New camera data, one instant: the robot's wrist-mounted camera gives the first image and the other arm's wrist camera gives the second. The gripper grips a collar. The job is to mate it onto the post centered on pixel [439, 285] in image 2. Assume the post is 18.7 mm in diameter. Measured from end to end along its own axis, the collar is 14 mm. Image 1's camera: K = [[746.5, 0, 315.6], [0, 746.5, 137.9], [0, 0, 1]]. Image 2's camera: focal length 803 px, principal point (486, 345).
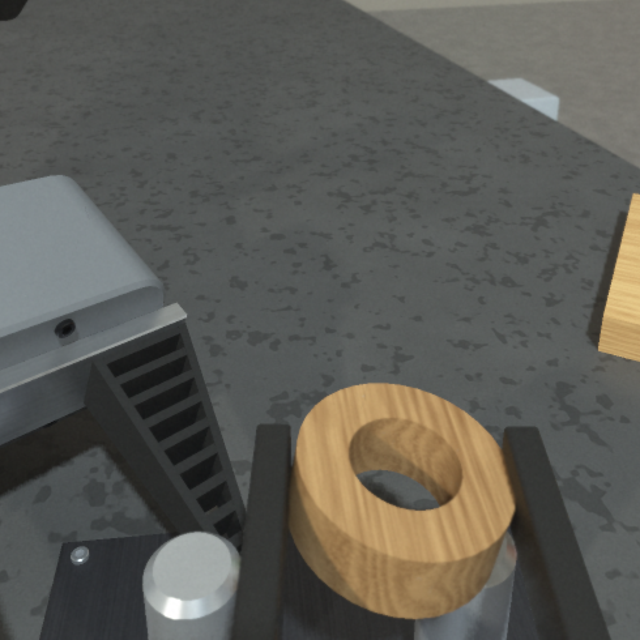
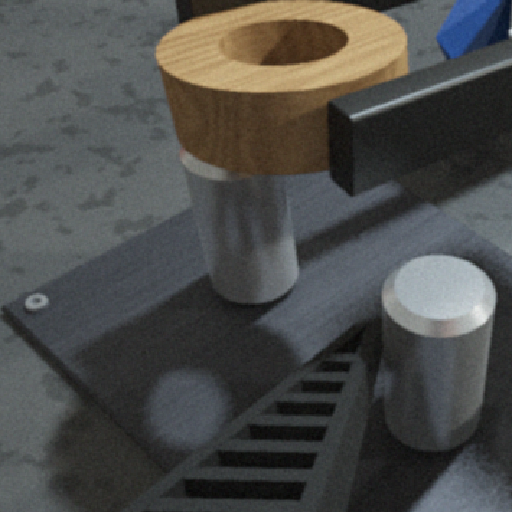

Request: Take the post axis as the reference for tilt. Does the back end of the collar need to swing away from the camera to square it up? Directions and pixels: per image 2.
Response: No
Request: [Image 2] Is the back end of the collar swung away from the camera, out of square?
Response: Yes
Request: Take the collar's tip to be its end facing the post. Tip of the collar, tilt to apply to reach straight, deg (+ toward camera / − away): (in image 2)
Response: -9°
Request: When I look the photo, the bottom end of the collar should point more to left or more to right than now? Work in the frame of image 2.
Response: left
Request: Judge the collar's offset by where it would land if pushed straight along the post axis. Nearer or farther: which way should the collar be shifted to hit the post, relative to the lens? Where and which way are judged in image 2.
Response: Nearer
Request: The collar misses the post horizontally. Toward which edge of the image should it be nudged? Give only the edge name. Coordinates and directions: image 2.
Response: right
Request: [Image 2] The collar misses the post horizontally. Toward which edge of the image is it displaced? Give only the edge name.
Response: left
